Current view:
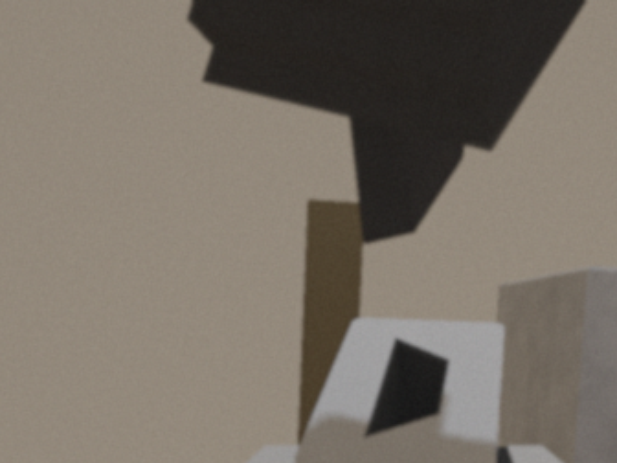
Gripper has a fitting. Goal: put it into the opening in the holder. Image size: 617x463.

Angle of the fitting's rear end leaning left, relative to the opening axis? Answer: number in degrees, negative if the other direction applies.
3
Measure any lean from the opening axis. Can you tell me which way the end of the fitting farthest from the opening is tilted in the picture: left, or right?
Left
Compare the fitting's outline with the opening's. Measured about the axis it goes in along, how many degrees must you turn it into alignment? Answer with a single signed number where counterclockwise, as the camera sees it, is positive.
+19 degrees
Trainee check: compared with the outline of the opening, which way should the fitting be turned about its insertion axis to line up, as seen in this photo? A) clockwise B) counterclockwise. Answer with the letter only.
B
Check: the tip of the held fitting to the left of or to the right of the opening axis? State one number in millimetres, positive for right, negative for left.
1
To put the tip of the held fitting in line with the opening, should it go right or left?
left
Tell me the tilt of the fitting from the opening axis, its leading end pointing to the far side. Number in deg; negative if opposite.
26
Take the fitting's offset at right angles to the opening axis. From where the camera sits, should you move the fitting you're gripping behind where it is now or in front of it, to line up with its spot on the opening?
In front
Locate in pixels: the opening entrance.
(413, 383)
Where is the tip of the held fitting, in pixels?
(422, 190)
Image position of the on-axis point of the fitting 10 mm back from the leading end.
(419, 115)
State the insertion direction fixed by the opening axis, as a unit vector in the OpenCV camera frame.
[0.01, 0.88, 0.47]
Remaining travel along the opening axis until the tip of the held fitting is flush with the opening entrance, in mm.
23 mm
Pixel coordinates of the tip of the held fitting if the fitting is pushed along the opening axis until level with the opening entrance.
(420, 374)
